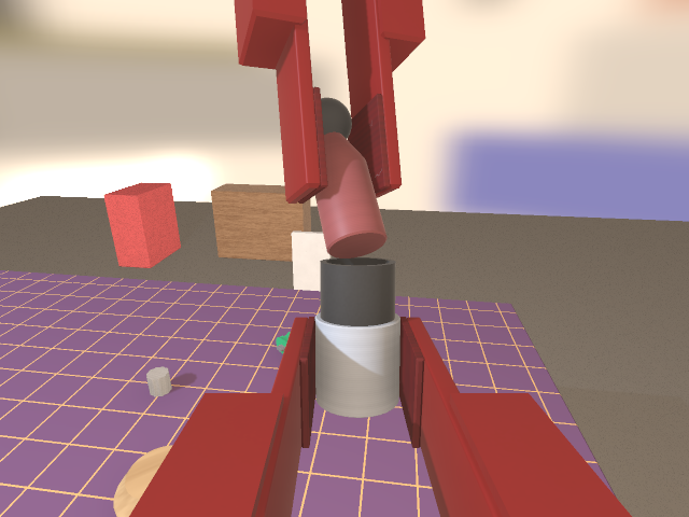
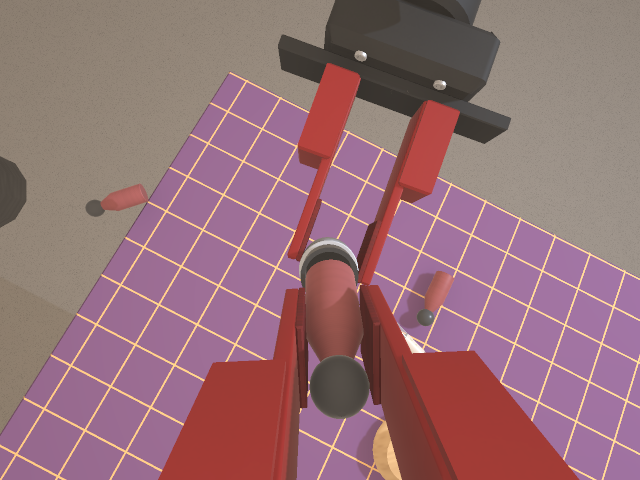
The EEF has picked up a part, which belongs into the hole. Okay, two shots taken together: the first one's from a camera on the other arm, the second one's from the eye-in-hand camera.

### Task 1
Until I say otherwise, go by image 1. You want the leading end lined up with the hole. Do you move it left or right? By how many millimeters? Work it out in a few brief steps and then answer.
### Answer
Leading end at [357, 246], hole at [357, 261]
Gap along the axis ≈ 4.2 mm
Pushed straight in, it lands at [357, 261]
Its miss has a component of 0.4 px left
Scale that way ≈ 3.57 px/mm
Offset = 0.4 / 3.57 = 0.1 mm
So: right, 0.1 mm

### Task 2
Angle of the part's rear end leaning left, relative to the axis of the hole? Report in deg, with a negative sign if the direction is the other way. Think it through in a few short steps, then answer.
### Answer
Leading end at [357, 246]
50 mm back along its center line: [323, 107]
If it were straight, that would be at [358, 57]
The difference has a component of 38.0 px left
At about 3.4 px/mm, that's 38.0 / 3.4 = 11.2 mm
Its rear end leans asin(11.2 / 50) = 13° that way, so its leading end points right
So: +13

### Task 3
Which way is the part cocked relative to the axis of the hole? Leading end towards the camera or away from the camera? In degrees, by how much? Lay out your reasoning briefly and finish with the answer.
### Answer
If it were straight, the part would be seen about 85° from end-on
It's seen about 113° from end-on
Its rear end leans 113 - 85 = 28° away from the camera, so its leading end points towards the camera
So: towards, 28 degrees

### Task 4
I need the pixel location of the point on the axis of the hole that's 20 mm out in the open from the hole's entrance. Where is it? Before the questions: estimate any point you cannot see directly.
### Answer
[358, 188]

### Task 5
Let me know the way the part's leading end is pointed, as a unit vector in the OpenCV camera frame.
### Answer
[0.21, 0.91, -0.36]

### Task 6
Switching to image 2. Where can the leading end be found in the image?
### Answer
[329, 278]

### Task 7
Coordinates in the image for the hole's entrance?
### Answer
[329, 276]

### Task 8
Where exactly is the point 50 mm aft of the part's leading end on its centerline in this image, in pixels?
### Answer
[341, 410]

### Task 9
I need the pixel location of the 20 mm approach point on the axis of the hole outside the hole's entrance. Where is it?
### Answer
[330, 286]

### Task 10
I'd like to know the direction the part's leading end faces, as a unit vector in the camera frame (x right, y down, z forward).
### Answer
[-0.03, -0.57, 0.82]

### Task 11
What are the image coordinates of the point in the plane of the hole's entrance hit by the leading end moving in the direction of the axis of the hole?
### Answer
[329, 276]

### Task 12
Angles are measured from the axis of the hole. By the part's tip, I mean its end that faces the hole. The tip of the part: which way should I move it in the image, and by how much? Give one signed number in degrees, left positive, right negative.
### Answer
-2°

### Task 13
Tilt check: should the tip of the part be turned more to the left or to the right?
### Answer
right
